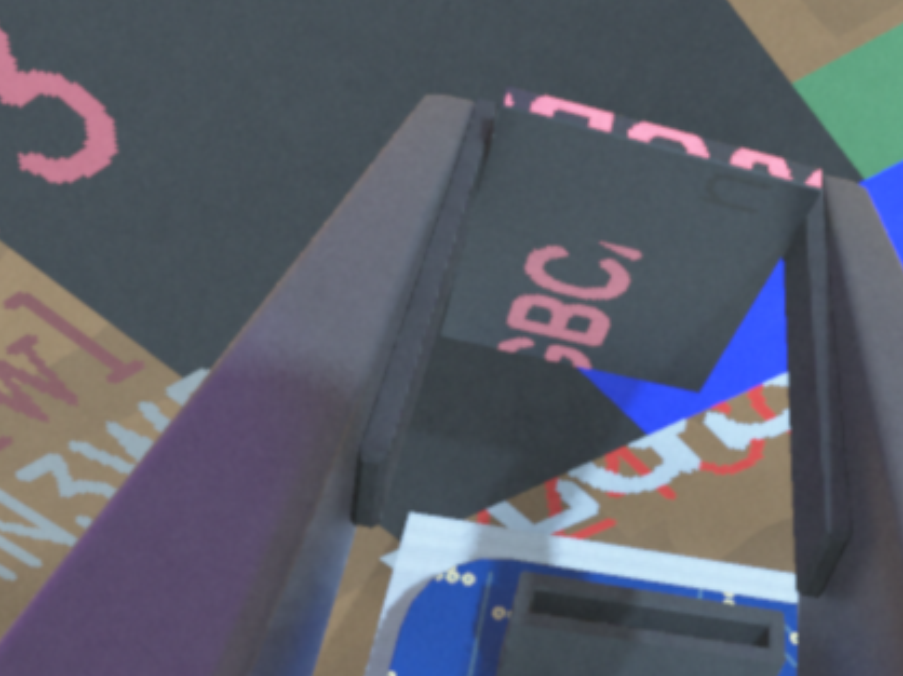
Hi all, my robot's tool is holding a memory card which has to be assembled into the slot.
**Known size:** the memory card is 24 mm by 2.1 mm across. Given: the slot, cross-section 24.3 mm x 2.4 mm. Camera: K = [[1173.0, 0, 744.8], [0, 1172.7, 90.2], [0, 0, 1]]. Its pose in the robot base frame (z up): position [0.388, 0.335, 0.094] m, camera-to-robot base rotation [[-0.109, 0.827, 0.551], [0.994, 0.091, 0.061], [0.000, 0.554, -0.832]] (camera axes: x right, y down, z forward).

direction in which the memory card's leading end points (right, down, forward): [-0.31, 0.65, 0.69]
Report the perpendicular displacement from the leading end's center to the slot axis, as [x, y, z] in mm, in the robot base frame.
[2.0, 13.6, 6.7]
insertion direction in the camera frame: [-0.25, 0.80, 0.54]
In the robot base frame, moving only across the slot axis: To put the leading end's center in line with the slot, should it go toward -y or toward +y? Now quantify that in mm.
+y, 14 mm
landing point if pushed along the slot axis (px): (527, 537)
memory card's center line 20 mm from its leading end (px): (627, 231)
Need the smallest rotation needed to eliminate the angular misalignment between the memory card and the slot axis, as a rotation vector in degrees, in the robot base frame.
[-2, -12, 4]
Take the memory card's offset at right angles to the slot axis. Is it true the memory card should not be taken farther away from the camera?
Yes
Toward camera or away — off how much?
4 mm away from the camera.
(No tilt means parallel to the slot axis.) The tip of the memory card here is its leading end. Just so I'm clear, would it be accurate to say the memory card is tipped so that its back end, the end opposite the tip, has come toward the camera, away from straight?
Yes
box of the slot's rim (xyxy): [531, 588, 769, 646]
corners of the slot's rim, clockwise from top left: (535, 588), (769, 624), (769, 646), (531, 610)
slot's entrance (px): (653, 617)
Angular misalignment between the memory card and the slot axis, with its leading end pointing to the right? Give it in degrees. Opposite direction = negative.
-6
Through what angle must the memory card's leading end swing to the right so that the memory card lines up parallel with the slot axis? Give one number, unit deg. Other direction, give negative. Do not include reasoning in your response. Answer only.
6
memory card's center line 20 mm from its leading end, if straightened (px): (617, 189)
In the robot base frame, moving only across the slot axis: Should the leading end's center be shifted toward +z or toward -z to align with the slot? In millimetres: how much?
+z, 7 mm
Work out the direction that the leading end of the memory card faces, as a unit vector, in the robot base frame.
[0.95, -0.21, -0.22]
